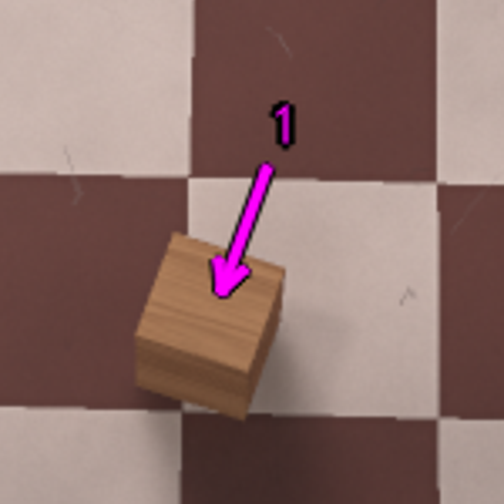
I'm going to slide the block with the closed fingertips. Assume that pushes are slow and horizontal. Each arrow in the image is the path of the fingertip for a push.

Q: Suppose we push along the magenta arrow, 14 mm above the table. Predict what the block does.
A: It slides along with almost no turn.

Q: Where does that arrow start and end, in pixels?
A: From (266, 168) to (221, 290)
